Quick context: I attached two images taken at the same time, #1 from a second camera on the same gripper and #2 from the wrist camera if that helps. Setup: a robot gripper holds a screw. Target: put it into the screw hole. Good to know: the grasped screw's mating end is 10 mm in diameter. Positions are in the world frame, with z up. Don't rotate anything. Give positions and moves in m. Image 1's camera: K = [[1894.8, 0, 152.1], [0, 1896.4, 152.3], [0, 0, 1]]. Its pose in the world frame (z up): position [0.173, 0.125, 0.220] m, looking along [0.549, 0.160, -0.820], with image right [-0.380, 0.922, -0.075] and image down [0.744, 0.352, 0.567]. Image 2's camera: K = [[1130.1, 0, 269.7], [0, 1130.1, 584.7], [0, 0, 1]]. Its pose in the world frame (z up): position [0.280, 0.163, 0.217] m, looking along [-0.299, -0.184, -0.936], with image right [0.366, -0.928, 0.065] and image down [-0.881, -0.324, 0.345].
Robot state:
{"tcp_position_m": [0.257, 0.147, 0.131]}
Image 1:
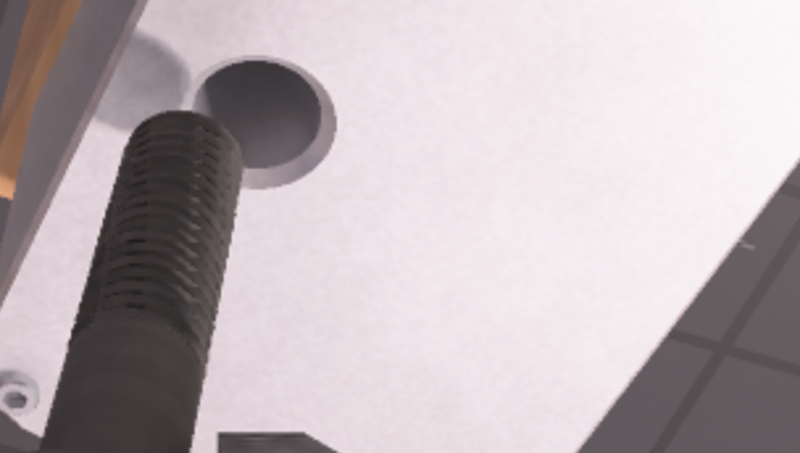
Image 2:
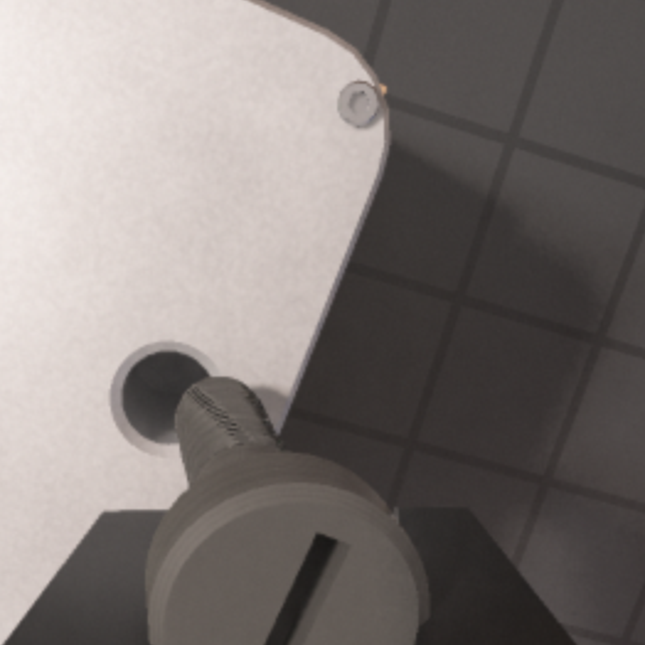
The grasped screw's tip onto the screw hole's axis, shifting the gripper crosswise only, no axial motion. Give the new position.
[0.256, 0.153, 0.131]
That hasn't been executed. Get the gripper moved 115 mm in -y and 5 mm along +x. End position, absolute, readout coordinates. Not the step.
[0.262, 0.032, 0.131]
